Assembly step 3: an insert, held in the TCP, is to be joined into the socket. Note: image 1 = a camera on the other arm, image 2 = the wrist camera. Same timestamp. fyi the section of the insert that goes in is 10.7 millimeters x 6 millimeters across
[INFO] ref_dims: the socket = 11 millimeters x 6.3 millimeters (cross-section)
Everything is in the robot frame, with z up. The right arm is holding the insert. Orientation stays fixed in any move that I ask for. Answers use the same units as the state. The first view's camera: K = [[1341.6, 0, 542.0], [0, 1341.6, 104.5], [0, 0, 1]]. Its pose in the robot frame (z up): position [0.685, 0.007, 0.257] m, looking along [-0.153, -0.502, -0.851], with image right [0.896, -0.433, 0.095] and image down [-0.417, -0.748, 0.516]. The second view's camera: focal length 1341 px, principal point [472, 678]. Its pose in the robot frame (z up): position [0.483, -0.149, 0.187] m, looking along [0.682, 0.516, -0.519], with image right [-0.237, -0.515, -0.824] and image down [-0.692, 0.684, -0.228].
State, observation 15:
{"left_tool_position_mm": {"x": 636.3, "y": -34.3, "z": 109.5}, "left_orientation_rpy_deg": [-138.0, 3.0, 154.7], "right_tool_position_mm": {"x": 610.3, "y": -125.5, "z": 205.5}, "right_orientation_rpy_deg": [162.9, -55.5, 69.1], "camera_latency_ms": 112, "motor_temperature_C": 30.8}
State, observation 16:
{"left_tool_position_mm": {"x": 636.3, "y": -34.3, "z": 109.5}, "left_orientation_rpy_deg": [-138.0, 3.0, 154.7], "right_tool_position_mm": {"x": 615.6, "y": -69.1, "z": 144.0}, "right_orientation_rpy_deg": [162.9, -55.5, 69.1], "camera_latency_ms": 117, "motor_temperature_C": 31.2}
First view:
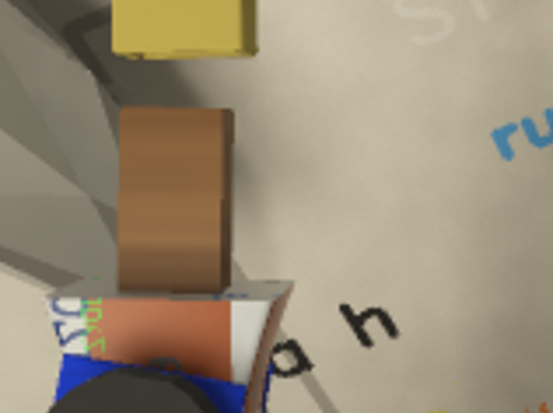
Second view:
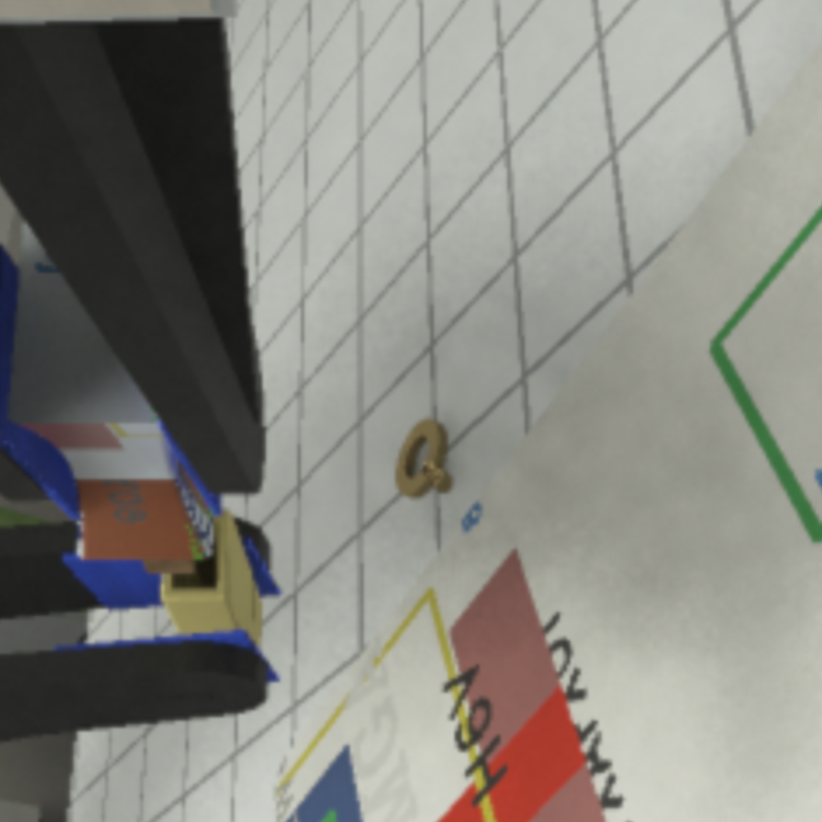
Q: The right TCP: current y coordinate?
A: -69.1 mm
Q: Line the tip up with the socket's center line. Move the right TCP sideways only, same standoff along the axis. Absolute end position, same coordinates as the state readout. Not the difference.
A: {"x": 615.8, "y": -70.4, "z": 142.4}
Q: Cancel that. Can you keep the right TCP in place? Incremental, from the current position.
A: {"x": 0.0, "y": 0.0, "z": 0.0}
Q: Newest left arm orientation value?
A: [-138.0, 3.0, 154.7]
